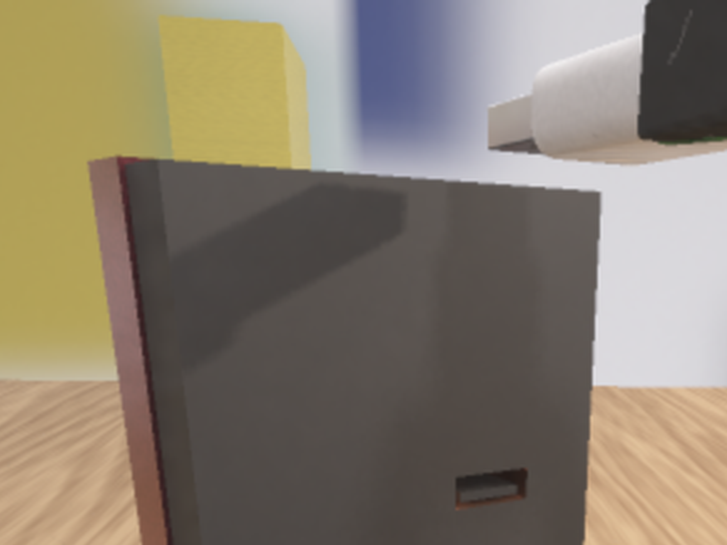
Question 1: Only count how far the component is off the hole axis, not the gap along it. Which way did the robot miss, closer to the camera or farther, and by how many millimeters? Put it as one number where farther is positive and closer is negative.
-8.2 mm
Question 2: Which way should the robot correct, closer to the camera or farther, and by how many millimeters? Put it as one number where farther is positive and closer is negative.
+8.2 mm
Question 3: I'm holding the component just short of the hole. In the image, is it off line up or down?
up
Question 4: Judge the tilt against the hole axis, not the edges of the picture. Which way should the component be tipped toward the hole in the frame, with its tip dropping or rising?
rising
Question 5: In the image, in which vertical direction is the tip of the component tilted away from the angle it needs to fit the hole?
Down
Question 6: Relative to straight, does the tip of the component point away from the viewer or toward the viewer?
away
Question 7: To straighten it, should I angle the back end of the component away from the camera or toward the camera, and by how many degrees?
Away from the camera, 3.1 degrees
